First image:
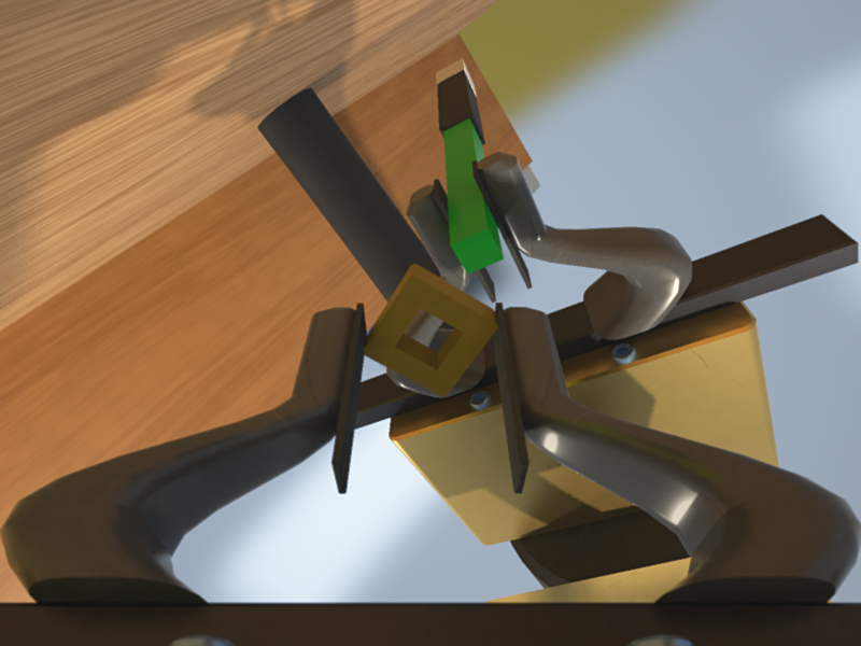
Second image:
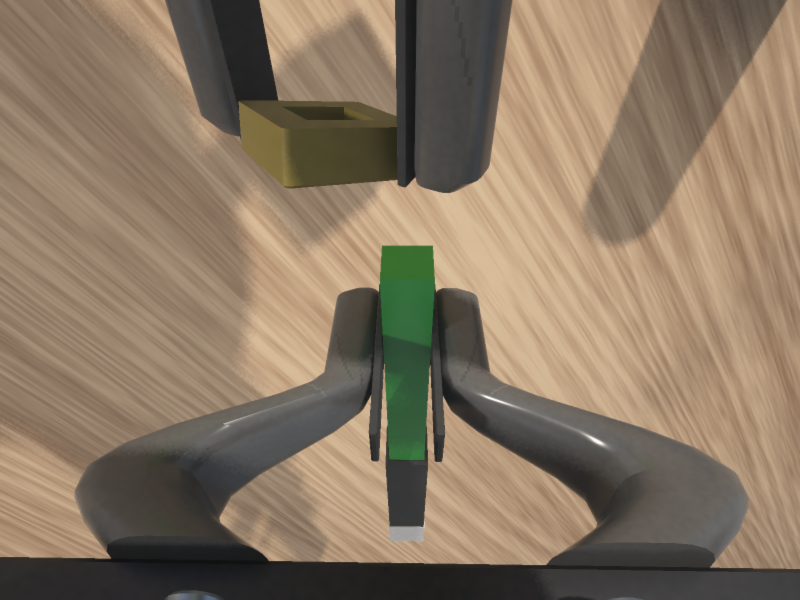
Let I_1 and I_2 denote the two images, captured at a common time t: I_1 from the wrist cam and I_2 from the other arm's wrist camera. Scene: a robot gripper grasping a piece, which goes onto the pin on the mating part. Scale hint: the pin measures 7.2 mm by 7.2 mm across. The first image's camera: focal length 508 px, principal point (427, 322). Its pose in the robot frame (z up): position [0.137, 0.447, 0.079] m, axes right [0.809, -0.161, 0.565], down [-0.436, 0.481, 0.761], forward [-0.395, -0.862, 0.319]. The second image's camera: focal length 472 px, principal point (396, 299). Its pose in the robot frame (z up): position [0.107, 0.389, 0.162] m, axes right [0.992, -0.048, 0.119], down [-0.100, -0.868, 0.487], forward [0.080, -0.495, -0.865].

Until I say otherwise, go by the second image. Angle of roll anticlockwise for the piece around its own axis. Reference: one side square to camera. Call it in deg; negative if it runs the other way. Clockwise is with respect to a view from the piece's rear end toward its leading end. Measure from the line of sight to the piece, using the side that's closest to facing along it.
23.8

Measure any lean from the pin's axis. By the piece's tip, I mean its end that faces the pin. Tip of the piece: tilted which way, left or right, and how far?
7.1° to the left

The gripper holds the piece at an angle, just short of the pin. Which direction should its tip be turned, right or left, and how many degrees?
Right, 7.1 degrees

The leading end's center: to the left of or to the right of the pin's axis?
left

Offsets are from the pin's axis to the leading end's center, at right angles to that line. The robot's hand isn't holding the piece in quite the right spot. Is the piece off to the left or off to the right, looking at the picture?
It's off to the left.

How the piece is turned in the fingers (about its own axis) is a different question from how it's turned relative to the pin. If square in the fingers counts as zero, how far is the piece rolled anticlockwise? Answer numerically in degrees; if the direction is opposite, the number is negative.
-31.6

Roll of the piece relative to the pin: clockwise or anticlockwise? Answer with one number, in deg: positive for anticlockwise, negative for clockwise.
31.3

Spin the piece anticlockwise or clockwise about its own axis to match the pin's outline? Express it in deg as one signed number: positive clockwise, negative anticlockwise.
31.3

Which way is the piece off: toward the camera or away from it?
Away from the camera, 1.3 mm.

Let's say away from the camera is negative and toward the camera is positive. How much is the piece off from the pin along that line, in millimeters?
-1.3 mm

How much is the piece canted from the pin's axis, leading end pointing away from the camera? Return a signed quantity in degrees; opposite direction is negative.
-14.7

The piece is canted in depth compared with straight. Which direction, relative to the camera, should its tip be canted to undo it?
Away from the camera
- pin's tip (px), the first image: (477, 252)
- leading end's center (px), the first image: (429, 323)
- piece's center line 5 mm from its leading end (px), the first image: (429, 338)
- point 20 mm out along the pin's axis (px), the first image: (487, 328)
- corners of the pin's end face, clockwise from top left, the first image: (450, 245), (488, 228), (503, 259), (467, 274)
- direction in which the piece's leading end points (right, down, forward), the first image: [0.03, -0.44, 0.90]
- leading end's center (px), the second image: (326, 164)
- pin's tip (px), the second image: (407, 262)
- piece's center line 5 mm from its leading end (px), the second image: (327, 118)
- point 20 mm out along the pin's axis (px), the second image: (407, 119)
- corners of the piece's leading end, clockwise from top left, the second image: (240, 150), (356, 146), (418, 179), (284, 190)
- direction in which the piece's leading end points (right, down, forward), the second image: [-0.09, 0.86, 0.50]
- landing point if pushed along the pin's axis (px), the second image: (339, 260)
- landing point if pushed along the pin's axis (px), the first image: (429, 270)
